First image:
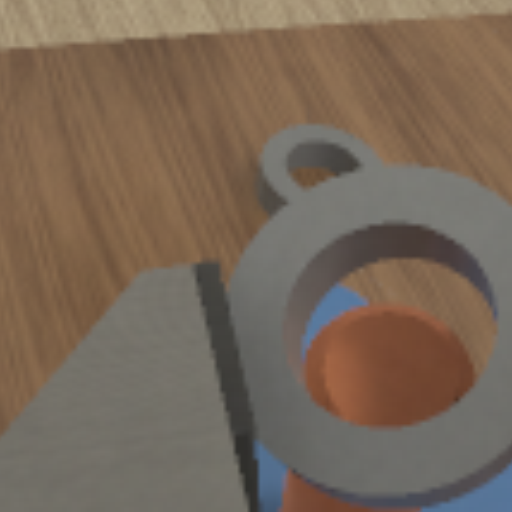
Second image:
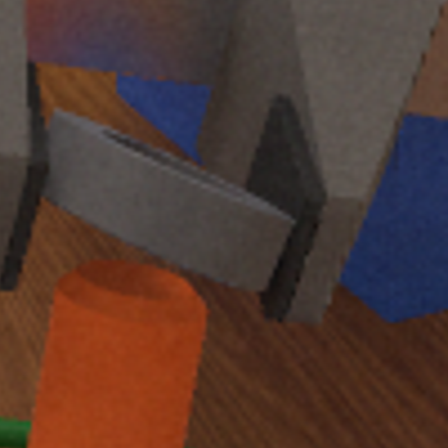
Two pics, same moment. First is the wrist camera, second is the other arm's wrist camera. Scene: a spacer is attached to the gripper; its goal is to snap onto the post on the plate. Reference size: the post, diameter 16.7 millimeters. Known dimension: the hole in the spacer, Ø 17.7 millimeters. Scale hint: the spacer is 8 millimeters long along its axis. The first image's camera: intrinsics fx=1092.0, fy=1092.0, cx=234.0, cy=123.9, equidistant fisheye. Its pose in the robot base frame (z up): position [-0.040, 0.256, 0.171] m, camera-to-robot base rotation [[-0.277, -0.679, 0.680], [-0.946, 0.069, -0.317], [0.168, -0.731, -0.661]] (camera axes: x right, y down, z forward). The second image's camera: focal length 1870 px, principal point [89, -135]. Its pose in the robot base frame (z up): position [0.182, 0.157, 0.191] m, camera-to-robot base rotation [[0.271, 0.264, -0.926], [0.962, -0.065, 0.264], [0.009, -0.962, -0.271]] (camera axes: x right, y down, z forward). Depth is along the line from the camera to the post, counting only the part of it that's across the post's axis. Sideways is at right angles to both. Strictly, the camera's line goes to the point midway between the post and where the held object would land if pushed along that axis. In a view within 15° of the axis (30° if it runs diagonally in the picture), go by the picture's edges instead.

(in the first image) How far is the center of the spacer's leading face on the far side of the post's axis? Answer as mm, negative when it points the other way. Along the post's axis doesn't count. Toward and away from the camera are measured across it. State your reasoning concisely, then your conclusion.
The first image: leading end at [400, 351], post at [392, 372]
The second image: leading end at [142, 235], post at [135, 279]
Let g be the gap along the axis, d the offset away from the first image's camera, and s the offset to the right in the first image
s ≈ 0.1 mm
In the first image it looks 2.0 mm out along the axis: 0.43 g + 0.9 d = 2.0
In the second image it looks 4.8 mm out along the axis: 0.96 g - 0.28 d + 0.07 s = 4.8
Solving: g = 5.0 mm, d = -0.1 mm
Final answer: -0.1
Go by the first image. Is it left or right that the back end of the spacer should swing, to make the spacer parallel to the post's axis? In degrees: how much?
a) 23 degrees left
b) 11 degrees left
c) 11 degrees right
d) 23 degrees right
c
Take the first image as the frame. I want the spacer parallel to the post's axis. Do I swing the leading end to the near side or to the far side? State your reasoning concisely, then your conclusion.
Leading end at [400, 351]
10 mm back along its center line: [386, 316]
If it were straight, that would be at [416, 298]
The difference has a component of 23.5 px to the near side
At about 10.9 px/mm, that's 23.5 / 10.9 = 2.2 mm
Its back end leans asin(2.2 / 10) = 13° that way, so its leading end points to the far side
Final answer: near side
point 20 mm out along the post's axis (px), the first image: [425, 266]
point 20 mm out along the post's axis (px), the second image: [167, 100]
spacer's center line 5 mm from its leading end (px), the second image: [161, 192]
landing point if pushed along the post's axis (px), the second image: [134, 278]
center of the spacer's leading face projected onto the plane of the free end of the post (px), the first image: [392, 373]
